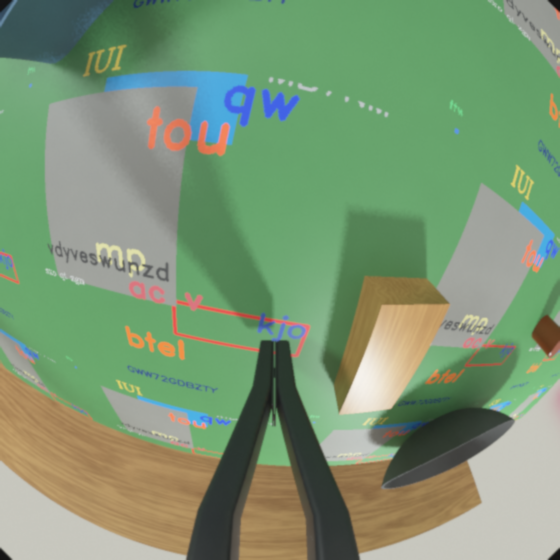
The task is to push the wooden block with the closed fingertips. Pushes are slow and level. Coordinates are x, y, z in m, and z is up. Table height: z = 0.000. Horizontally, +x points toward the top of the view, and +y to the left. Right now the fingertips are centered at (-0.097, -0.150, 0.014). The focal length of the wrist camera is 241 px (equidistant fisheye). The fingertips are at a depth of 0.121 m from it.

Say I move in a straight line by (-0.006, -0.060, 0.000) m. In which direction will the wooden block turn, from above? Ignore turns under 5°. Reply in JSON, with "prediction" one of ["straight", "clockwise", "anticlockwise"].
{"prediction": "straight"}

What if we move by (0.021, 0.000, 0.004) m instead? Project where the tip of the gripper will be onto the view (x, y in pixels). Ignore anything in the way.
(273, 330)
